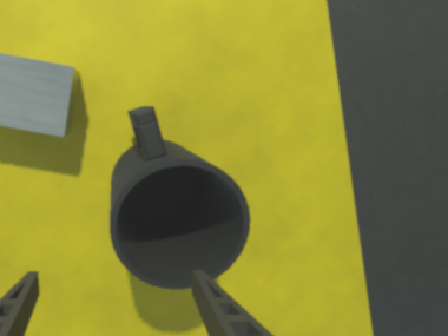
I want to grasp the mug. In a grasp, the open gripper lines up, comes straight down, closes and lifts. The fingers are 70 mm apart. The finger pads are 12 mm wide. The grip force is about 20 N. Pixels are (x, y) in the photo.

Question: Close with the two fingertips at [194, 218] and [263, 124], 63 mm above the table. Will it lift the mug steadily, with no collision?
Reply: Yes.
